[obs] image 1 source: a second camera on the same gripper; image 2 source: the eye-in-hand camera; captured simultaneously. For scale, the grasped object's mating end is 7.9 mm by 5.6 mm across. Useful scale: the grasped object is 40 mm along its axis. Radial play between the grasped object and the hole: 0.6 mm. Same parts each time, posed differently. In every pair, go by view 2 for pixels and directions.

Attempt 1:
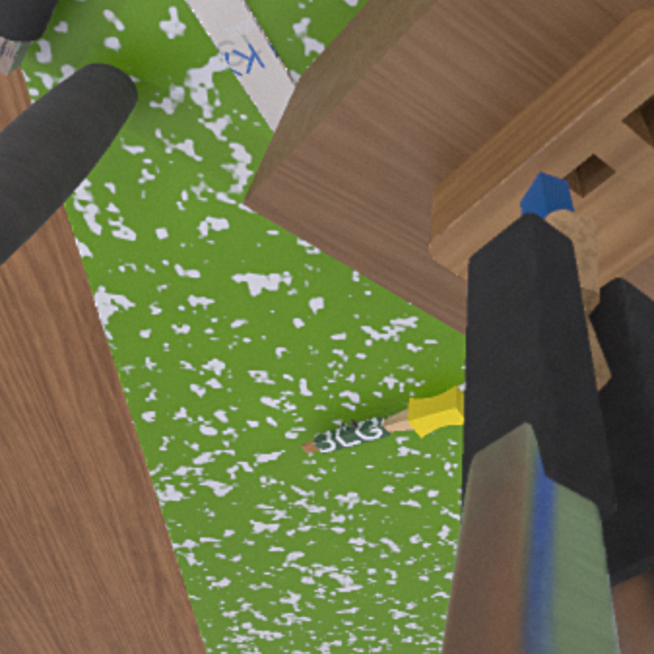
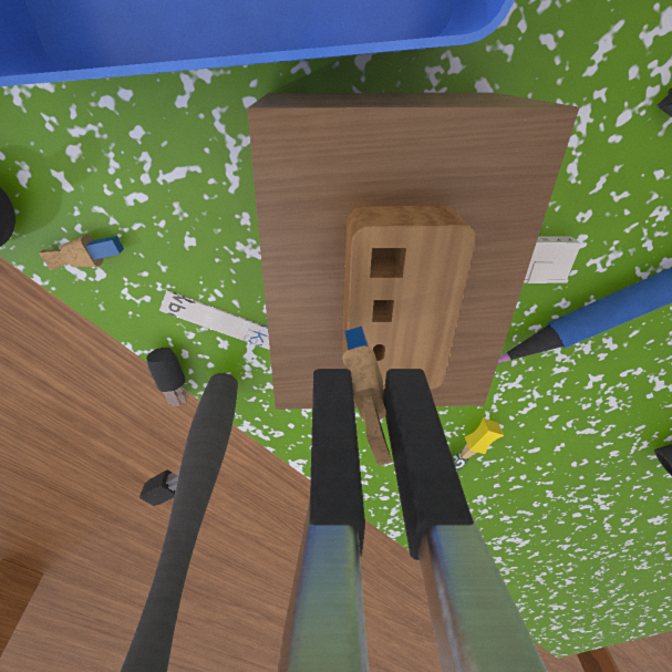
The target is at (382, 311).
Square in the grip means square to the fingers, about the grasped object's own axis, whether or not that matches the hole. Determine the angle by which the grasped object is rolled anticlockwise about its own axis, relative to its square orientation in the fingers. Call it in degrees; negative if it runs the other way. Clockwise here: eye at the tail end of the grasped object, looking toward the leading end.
17.8

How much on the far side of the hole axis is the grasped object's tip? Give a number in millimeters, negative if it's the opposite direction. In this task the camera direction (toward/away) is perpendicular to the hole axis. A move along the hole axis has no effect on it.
1.7
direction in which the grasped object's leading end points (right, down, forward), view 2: [-0.05, -0.50, 0.86]

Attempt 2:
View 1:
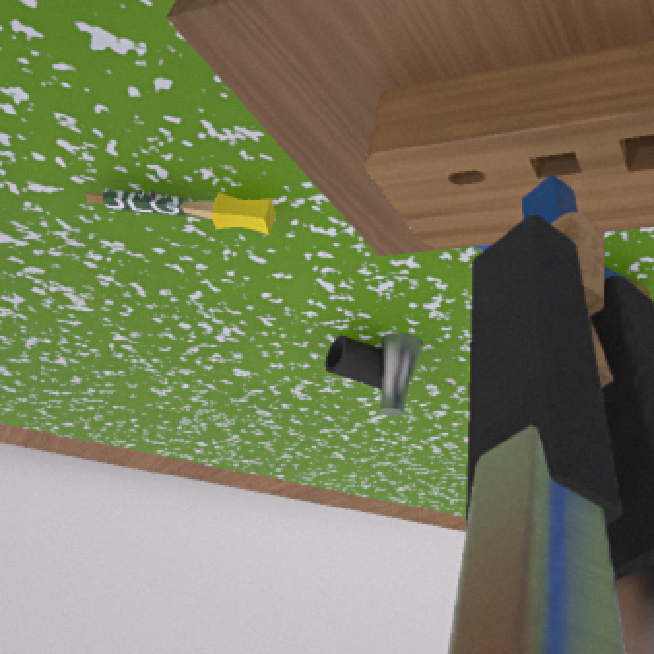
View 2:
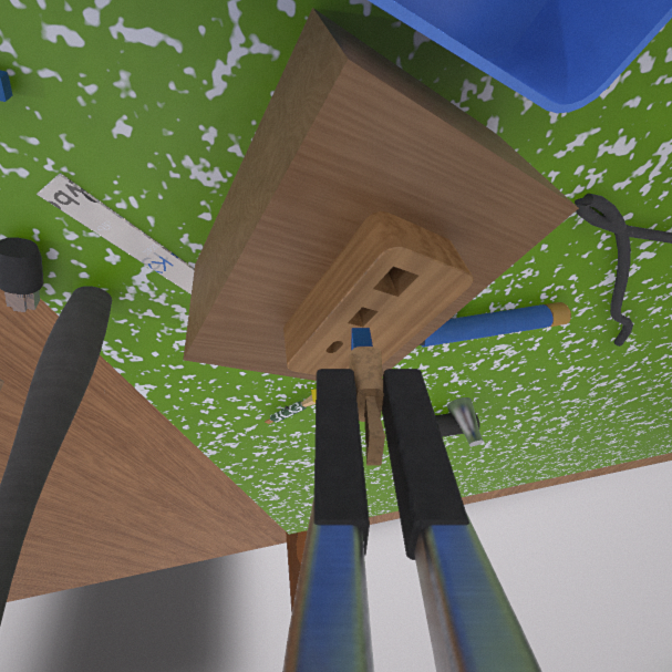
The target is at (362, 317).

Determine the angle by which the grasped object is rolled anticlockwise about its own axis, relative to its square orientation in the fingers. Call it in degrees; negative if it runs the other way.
0.0

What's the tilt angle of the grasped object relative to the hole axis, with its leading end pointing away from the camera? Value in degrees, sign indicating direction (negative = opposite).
16.9

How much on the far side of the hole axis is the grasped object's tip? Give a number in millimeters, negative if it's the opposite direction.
-1.3
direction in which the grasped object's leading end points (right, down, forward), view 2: [0.00, -0.50, 0.87]

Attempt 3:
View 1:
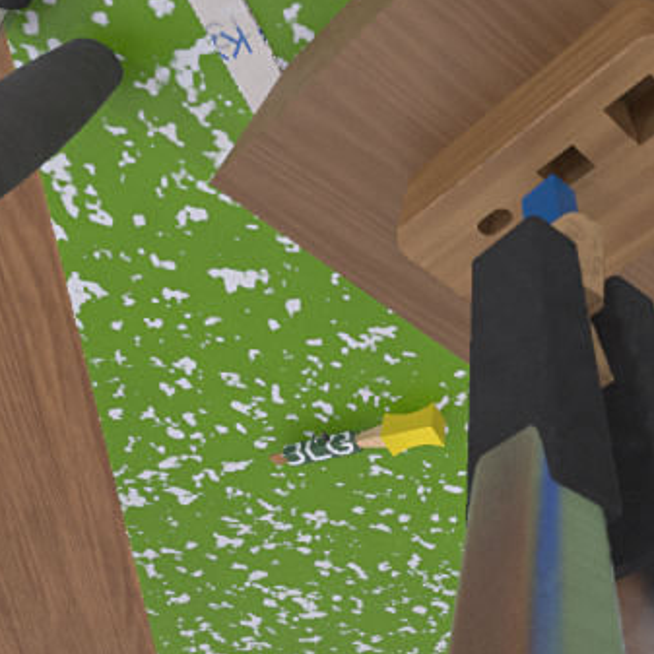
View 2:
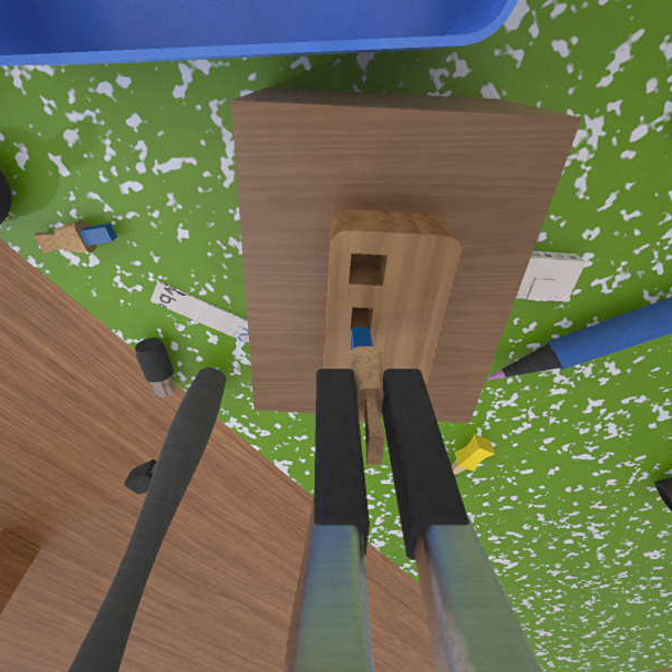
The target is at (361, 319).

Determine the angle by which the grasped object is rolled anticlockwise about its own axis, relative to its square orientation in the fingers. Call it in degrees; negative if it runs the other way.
0.0

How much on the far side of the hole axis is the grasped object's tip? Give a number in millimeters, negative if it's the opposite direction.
4.4
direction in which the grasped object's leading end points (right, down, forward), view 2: [0.00, -0.50, 0.87]

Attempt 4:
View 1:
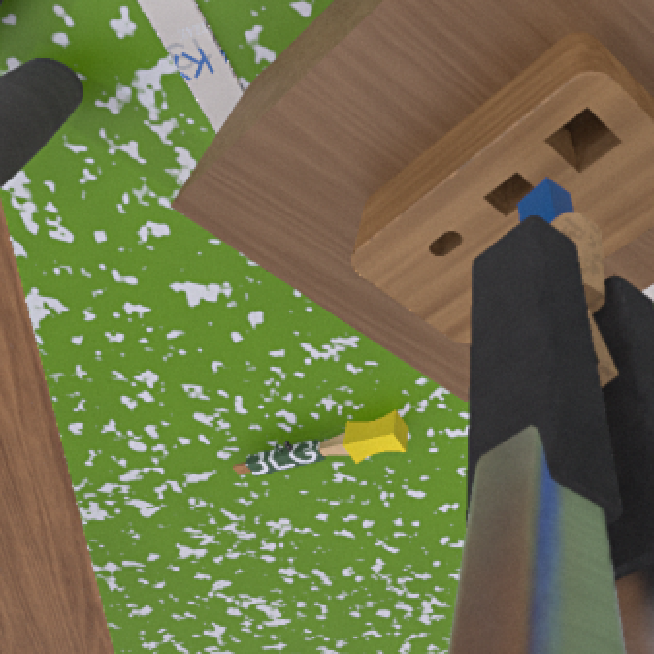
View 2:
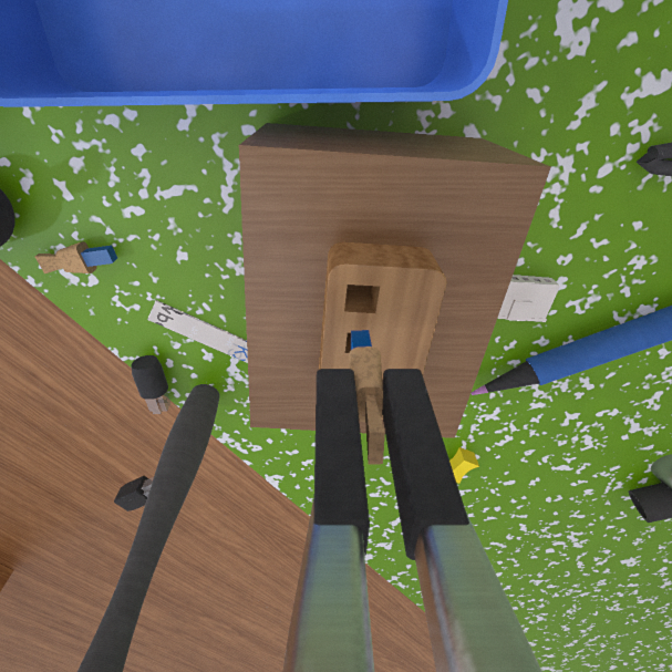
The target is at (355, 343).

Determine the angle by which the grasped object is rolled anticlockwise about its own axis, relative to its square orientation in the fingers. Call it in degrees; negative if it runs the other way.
2.1

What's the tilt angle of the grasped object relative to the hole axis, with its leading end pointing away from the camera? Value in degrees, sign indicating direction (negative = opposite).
1.3

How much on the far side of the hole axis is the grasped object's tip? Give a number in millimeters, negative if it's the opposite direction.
-7.3
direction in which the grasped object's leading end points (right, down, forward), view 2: [0.00, -0.46, 0.89]

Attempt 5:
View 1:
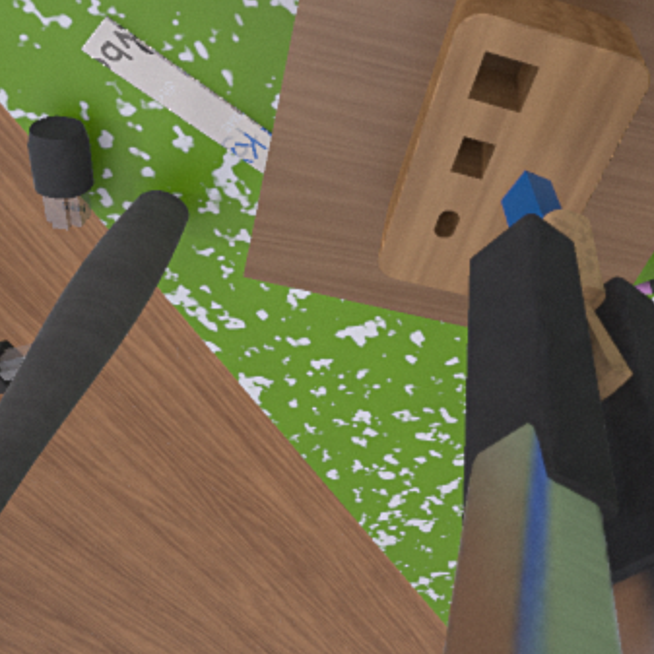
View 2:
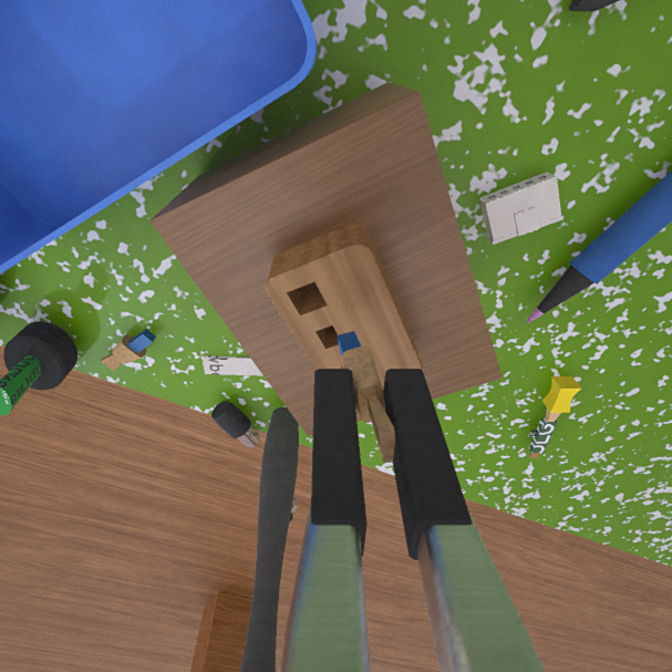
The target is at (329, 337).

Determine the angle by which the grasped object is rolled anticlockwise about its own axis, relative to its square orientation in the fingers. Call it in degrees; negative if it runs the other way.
10.0

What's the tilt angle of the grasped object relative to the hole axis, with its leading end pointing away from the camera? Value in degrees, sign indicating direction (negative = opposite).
4.2

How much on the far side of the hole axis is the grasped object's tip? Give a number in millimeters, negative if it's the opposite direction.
-7.8
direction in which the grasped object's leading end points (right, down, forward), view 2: [-0.17, -0.42, 0.89]

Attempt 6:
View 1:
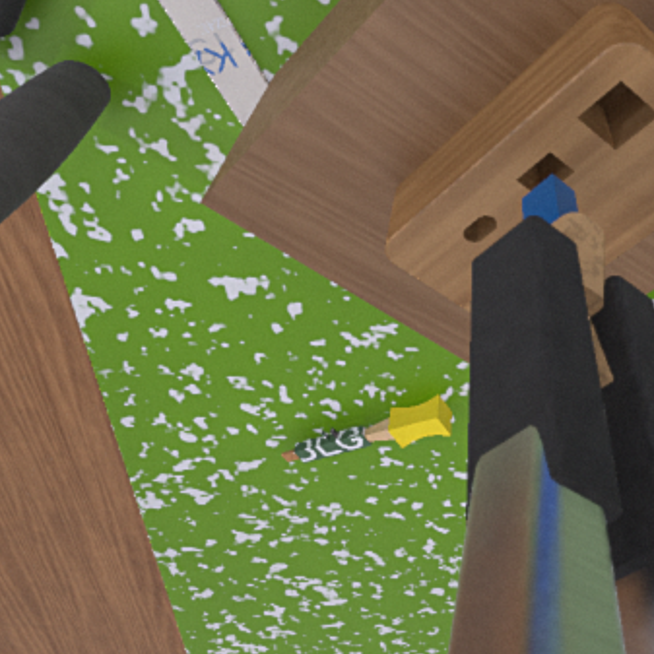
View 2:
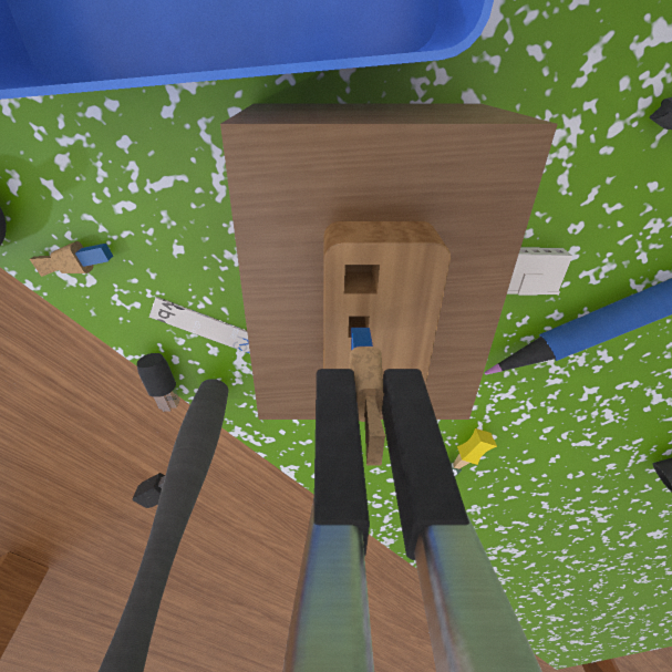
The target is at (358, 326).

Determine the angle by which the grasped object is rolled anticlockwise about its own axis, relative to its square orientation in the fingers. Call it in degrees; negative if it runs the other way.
0.0

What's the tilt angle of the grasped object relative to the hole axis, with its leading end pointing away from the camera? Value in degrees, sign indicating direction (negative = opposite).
0.0

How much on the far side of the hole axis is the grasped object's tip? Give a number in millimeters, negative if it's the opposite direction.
0.0
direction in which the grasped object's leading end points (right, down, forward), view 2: [0.00, -0.50, 0.87]
